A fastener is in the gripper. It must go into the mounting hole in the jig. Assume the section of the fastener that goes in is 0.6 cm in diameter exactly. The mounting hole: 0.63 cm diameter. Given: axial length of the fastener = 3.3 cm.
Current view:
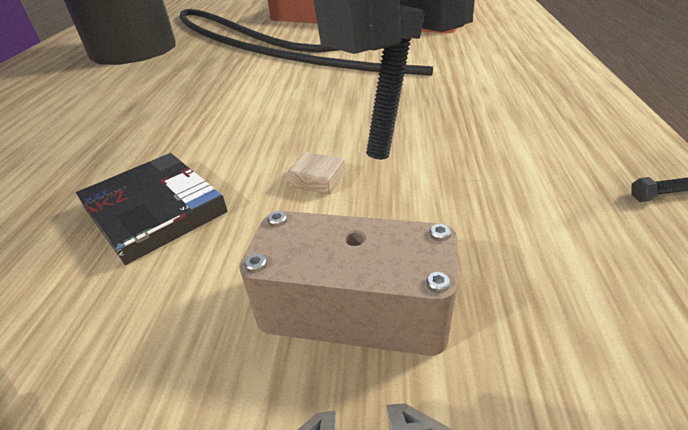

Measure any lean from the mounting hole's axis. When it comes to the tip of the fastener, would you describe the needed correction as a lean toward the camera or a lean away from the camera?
Away
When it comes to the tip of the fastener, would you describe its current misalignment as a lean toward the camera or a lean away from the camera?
Toward
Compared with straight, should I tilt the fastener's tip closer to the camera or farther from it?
Farther from the camera.
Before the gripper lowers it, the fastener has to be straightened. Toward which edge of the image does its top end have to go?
Left
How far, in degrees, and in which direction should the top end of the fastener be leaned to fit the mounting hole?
10° to the left
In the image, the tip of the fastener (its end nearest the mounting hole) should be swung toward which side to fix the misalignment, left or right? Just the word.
right
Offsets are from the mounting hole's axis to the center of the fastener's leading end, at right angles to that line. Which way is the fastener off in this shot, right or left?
It's off to the right.
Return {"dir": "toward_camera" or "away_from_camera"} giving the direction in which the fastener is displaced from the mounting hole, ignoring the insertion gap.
{"dir": "toward_camera"}
